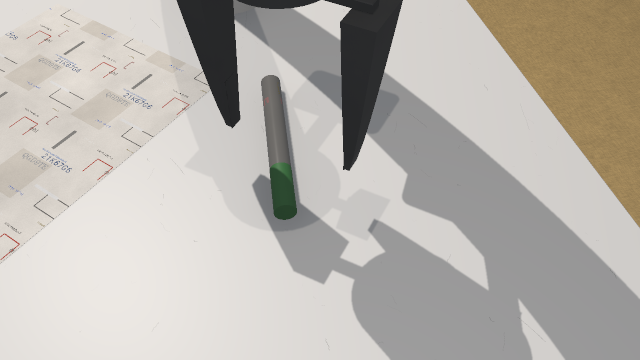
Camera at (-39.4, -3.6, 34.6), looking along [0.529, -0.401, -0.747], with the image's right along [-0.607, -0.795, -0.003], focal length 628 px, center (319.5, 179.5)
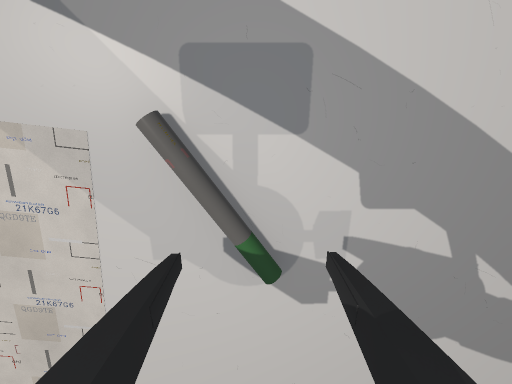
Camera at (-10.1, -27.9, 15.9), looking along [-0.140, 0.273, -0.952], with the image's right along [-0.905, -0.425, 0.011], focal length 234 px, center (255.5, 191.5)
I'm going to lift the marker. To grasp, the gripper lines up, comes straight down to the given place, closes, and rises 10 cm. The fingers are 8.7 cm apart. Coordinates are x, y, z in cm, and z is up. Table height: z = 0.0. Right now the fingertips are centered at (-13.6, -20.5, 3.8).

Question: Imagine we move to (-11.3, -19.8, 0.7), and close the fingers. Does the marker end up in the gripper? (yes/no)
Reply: yes
